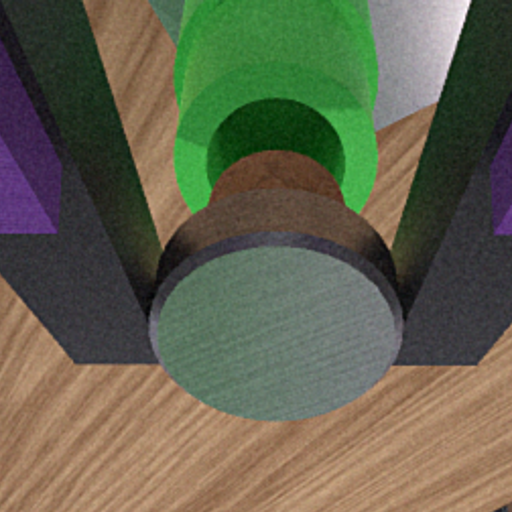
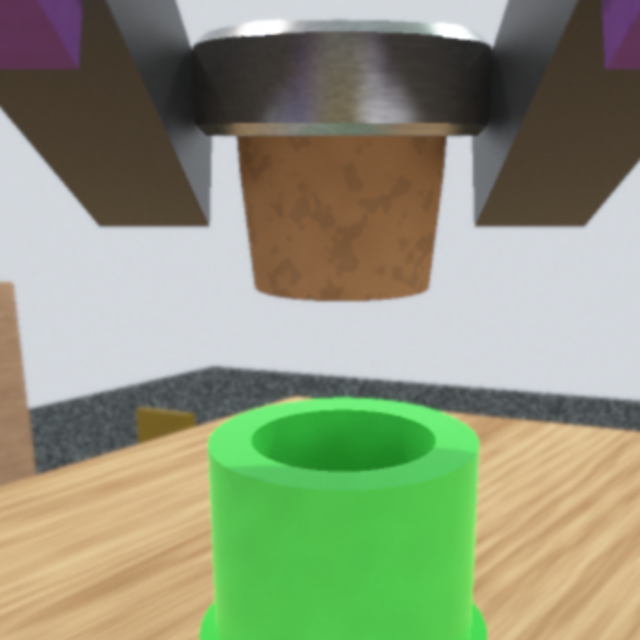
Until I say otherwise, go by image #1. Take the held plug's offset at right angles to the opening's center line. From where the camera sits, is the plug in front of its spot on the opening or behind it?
in front
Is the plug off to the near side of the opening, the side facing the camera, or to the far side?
near
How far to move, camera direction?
4.6 mm away from the camera.
